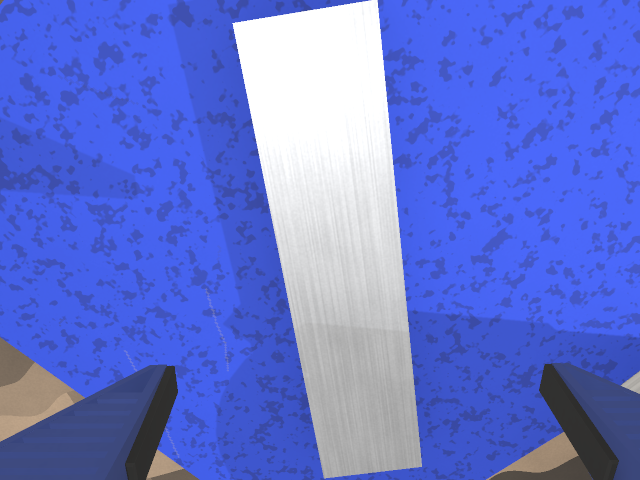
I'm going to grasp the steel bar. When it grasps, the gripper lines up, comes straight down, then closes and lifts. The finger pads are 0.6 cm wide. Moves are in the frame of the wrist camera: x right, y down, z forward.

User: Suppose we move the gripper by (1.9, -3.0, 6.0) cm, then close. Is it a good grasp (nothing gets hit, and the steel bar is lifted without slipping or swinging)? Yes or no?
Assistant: No

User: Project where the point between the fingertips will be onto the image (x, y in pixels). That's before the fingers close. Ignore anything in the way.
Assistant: (405, 227)

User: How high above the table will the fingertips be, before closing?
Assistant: 0.3 cm
